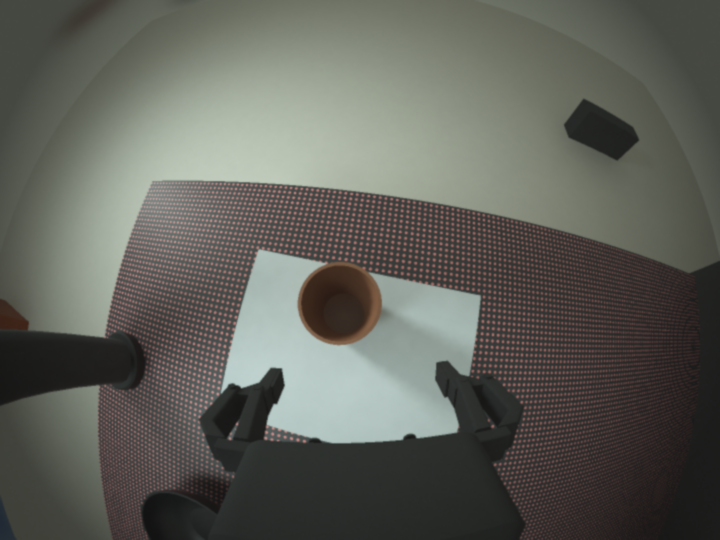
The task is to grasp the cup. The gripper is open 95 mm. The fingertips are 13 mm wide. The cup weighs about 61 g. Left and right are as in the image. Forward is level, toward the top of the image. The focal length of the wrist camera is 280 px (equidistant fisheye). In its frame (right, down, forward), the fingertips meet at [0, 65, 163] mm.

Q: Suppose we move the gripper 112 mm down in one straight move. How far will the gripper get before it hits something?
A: All the way

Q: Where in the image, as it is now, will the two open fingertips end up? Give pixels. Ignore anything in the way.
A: [312, 367] and [406, 363]

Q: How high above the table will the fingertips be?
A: 53 mm

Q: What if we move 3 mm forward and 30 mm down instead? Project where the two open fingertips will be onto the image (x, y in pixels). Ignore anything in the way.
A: [294, 369] and [424, 364]

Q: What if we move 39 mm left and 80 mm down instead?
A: [265, 366] and [368, 366]

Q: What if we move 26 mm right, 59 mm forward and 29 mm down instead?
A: [330, 294] and [454, 289]

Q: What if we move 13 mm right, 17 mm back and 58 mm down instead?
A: [317, 391] and [432, 385]
